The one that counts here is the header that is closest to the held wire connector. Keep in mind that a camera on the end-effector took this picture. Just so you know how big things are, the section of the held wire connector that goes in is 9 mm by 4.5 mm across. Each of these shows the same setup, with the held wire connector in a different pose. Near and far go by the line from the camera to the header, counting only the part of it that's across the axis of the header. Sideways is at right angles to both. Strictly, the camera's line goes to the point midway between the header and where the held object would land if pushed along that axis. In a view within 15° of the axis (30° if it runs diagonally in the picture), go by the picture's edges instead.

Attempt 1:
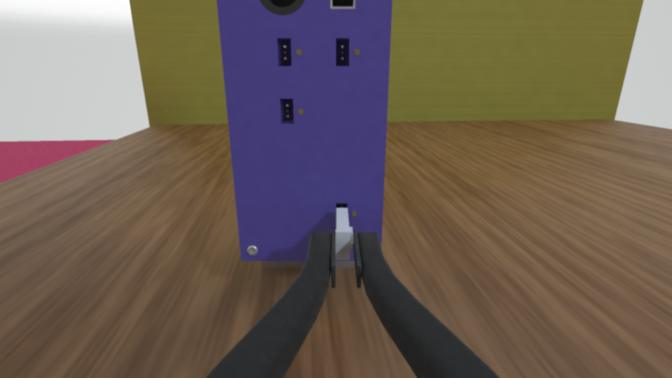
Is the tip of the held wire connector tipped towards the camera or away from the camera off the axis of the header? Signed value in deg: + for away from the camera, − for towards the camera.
0

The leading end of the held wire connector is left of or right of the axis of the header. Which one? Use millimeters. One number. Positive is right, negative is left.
0.0
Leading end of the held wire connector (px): (341, 218)
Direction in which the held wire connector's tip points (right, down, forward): [0.00, -0.32, 0.95]

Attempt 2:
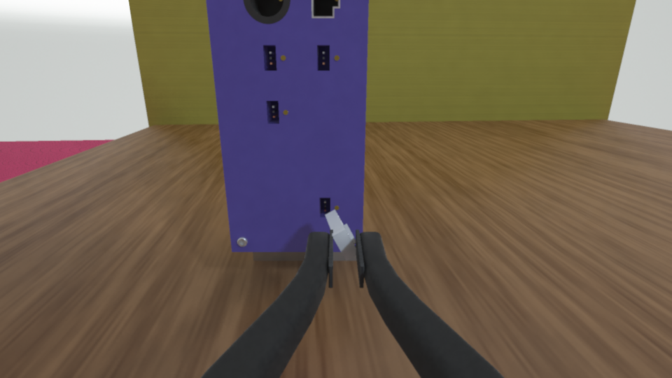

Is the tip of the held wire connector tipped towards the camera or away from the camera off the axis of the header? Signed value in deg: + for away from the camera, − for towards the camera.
+4

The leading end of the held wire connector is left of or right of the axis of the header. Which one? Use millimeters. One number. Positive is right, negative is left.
+4.4
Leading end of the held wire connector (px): (334, 221)
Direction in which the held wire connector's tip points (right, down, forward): [-0.16, -0.25, 0.96]

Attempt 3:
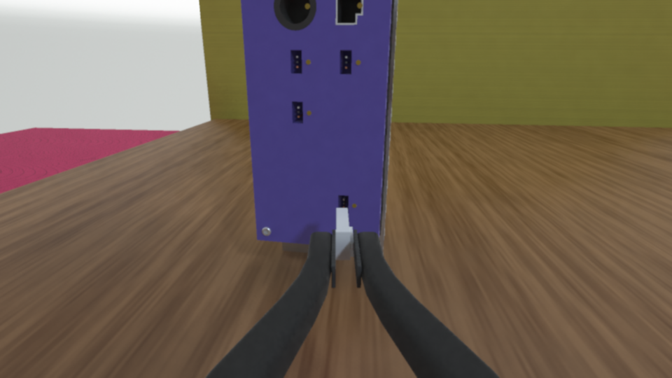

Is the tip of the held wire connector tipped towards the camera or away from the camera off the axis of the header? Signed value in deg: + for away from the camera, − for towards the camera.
+3

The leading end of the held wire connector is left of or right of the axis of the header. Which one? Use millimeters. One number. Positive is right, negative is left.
+1.5
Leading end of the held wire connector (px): (341, 218)
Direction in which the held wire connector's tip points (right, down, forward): [0.00, -0.32, 0.95]

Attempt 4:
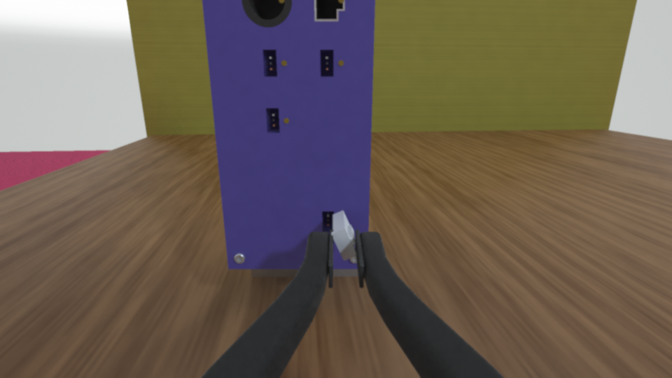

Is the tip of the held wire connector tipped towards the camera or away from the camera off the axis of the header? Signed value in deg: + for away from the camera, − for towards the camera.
+3

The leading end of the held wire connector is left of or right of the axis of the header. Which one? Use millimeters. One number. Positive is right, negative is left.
+5.9
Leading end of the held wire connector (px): (342, 221)
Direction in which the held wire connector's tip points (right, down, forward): [-0.01, -0.23, 0.97]

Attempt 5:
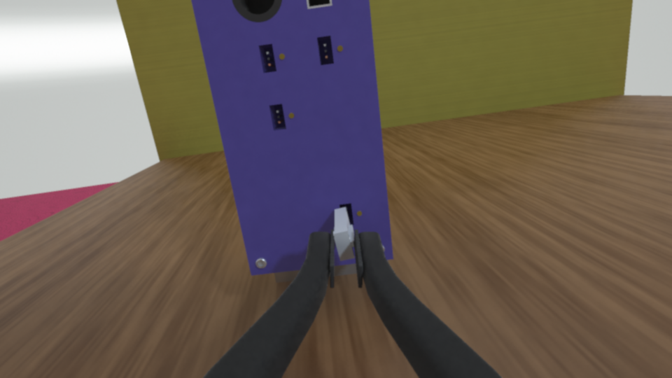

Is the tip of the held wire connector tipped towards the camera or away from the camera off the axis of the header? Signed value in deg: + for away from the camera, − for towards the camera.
-2

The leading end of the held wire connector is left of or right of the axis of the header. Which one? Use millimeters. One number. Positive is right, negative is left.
-1.6
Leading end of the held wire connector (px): (342, 218)
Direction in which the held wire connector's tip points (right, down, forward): [0.00, -0.32, 0.95]

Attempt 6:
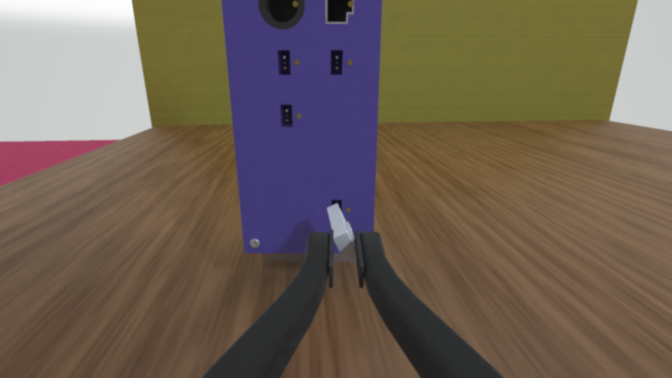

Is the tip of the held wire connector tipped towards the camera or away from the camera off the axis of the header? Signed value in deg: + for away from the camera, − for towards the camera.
-5

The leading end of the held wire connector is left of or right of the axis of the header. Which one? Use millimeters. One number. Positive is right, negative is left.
-0.1
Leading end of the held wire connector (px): (336, 214)
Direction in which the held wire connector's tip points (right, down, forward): [-0.13, -0.40, 0.91]

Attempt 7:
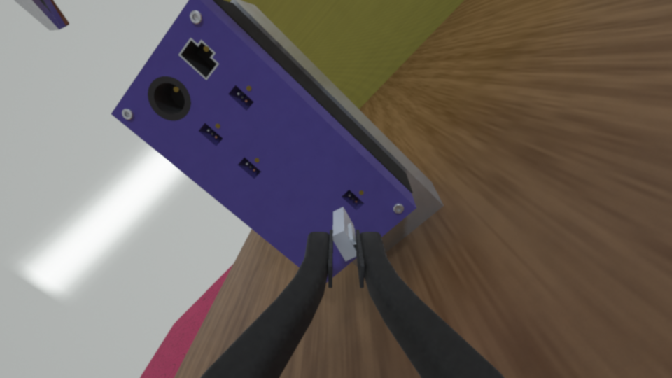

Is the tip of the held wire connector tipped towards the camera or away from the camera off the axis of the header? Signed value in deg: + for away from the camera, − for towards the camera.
+4

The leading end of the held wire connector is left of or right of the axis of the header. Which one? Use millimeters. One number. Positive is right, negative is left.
-3.4
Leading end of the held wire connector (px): (343, 218)
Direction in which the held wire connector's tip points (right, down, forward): [0.00, -0.32, 0.95]

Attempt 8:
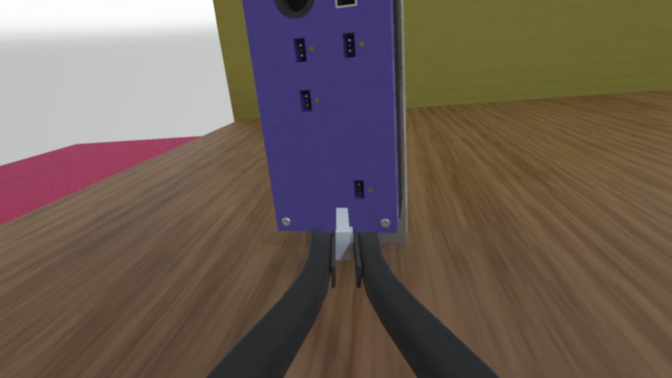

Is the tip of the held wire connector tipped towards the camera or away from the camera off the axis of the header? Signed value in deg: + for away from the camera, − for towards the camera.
+7

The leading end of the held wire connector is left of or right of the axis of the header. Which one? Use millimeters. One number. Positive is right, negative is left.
-1.7
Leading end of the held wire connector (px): (341, 218)
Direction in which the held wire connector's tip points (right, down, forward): [0.00, -0.32, 0.95]
